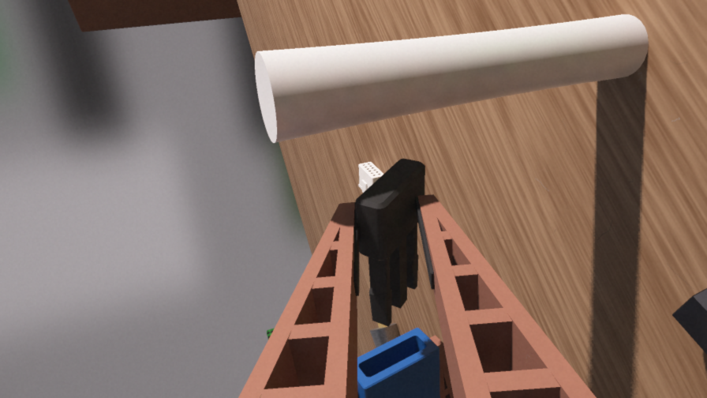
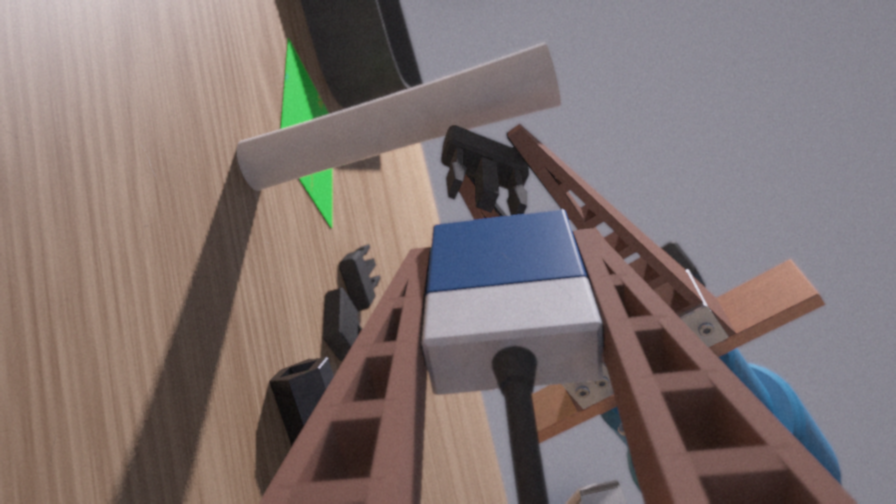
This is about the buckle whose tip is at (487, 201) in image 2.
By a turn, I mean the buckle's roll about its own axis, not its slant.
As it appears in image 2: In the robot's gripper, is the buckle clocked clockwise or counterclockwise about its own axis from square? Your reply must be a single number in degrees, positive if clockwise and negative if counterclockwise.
-31

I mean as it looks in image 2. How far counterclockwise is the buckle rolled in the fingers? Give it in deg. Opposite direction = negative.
31
